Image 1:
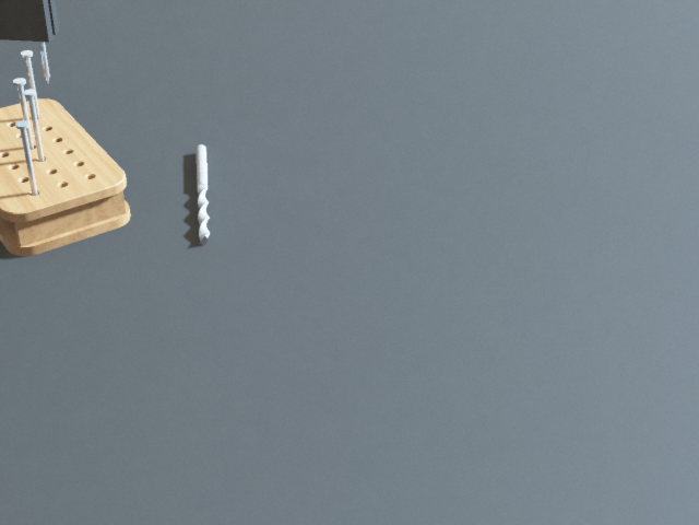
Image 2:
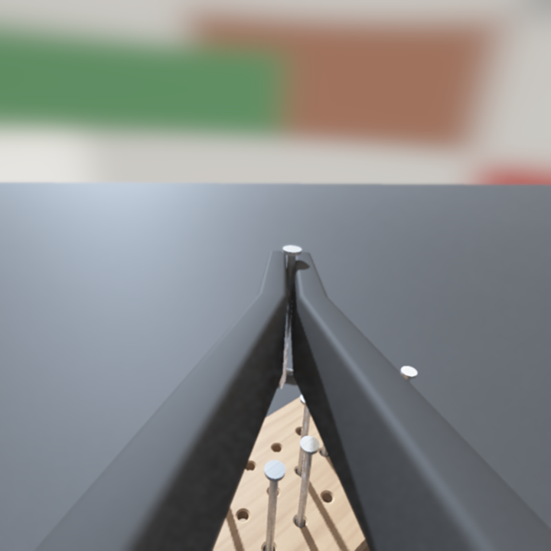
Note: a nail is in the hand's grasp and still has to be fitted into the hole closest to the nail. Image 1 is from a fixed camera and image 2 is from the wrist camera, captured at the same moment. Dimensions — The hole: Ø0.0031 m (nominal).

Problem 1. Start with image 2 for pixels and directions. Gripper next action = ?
It's lined up and straight, so push it straight in.
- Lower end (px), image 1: (48, 83)
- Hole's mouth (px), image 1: (57, 139)
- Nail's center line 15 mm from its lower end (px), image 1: (42, 46)
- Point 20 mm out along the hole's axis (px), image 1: (50, 94)
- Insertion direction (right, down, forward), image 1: [-0.02, 0.81, 0.59]
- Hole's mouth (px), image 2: (276, 447)
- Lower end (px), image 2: (281, 388)
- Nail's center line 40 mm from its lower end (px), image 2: (291, 261)
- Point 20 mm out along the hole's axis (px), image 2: (280, 399)
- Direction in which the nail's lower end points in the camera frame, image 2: [-0.06, 0.91, 0.42]
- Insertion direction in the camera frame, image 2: [-0.05, 0.90, 0.43]
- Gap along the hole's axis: 24.6 mm
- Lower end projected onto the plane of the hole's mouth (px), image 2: (276, 448)
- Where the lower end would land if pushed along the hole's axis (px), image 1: (57, 139)
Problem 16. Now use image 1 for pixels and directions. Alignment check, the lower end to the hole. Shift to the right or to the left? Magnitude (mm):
Right, 0.2 mm
